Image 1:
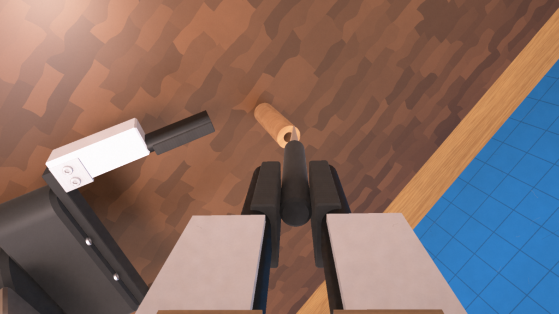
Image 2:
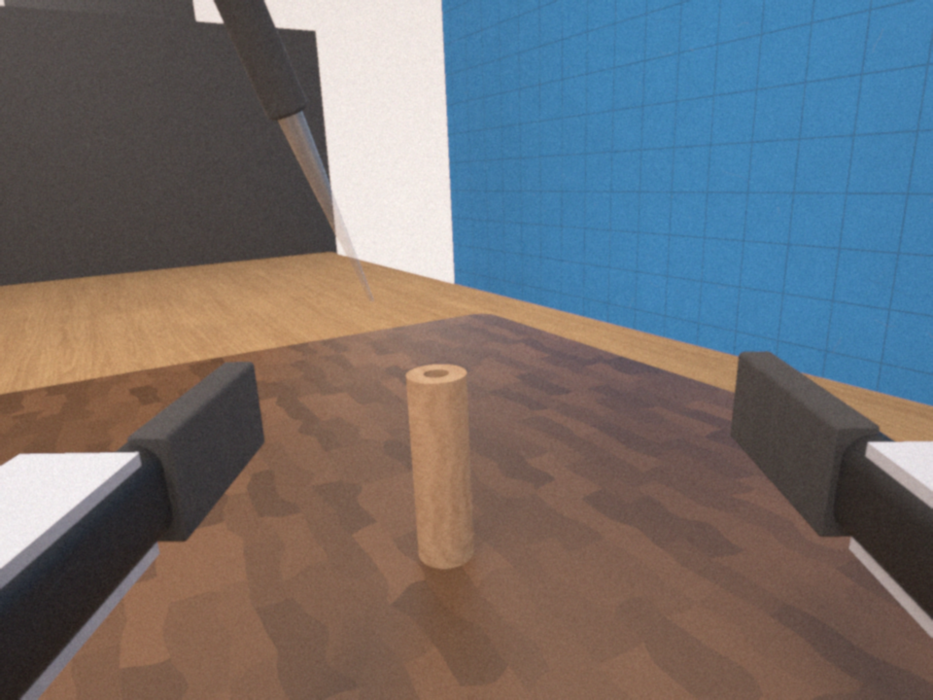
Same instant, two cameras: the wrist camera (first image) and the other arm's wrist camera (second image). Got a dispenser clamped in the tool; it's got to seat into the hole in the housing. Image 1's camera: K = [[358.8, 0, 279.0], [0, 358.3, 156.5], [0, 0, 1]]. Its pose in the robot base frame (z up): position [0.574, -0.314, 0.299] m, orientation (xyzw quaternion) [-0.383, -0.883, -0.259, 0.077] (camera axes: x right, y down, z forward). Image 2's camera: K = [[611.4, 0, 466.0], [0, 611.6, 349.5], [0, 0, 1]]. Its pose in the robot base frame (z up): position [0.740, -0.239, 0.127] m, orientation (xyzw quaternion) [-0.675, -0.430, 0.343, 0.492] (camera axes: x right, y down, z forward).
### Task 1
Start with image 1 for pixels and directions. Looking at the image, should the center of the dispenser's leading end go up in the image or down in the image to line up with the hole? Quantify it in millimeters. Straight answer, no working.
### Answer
16.8 mm down
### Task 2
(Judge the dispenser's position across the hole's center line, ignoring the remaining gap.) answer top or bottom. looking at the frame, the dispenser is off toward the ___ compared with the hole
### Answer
top
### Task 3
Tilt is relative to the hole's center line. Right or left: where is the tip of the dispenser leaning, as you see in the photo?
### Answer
right
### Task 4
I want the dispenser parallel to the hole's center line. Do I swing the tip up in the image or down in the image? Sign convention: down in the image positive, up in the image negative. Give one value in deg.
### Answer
-8
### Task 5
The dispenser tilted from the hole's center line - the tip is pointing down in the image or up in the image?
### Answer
down
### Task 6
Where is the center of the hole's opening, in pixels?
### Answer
(288, 137)
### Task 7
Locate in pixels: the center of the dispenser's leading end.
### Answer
(293, 126)
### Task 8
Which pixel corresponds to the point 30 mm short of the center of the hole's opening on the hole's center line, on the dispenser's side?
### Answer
(304, 153)
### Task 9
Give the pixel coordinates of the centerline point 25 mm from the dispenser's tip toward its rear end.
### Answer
(294, 135)
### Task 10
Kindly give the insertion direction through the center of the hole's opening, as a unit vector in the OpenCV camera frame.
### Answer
[-0.33, -0.40, 0.85]
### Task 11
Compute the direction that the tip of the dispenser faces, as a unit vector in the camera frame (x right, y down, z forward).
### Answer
[0.03, -0.30, 0.95]
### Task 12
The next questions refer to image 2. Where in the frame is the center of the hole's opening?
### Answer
(436, 373)
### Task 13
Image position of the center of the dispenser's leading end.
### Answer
(371, 301)
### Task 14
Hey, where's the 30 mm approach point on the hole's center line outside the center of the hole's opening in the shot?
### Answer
(430, 274)
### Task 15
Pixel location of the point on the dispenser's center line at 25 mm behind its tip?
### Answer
(337, 223)
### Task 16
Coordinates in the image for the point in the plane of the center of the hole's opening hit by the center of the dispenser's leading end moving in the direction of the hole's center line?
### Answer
(378, 375)
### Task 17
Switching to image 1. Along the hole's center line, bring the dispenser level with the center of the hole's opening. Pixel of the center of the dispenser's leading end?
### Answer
(282, 116)
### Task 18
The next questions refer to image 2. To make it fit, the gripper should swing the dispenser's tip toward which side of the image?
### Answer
Left
